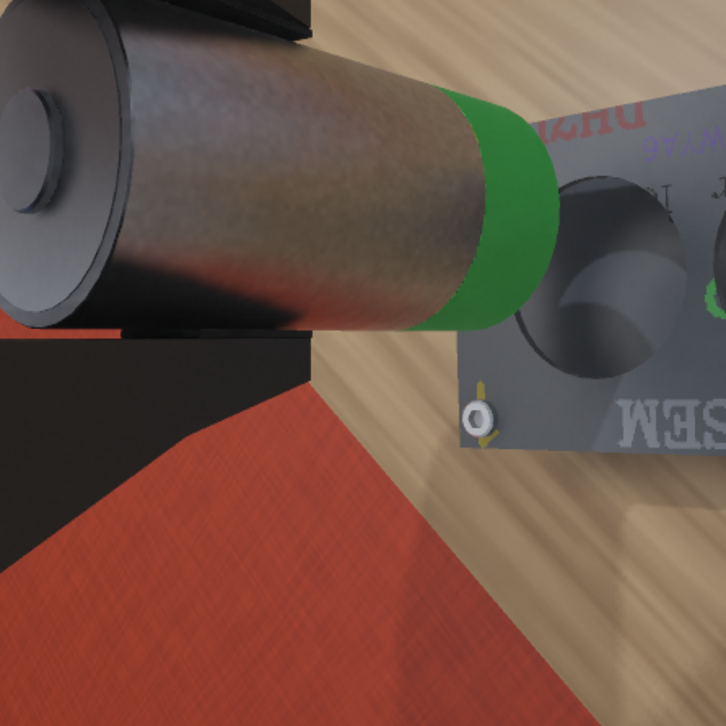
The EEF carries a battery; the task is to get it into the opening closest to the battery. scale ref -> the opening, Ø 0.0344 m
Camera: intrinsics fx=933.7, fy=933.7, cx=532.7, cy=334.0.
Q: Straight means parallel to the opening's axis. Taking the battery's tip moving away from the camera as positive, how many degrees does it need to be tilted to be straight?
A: 4.2°
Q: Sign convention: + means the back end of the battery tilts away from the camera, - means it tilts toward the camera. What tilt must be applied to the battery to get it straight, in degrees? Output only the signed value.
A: -4.2
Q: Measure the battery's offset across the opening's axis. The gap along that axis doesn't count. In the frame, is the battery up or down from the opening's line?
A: It's up from the line in the frame.
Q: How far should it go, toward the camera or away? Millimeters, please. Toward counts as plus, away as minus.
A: +5.0 mm
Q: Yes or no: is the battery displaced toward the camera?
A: No
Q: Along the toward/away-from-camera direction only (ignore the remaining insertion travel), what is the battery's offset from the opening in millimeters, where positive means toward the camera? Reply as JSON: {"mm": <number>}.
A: {"mm": -5.0}
